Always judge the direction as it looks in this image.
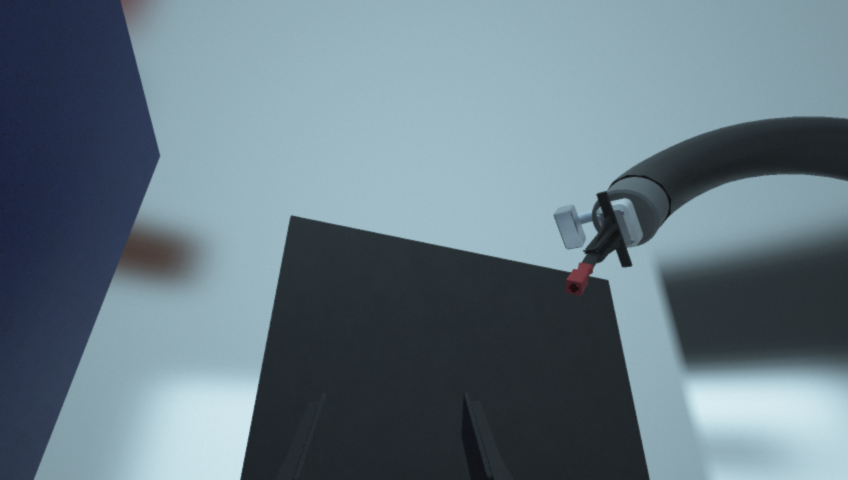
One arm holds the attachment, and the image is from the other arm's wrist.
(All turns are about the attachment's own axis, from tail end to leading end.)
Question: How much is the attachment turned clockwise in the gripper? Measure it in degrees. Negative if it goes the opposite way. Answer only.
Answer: +22
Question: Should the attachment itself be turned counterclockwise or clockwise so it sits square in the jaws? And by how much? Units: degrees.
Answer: Counterclockwise, 22 degrees
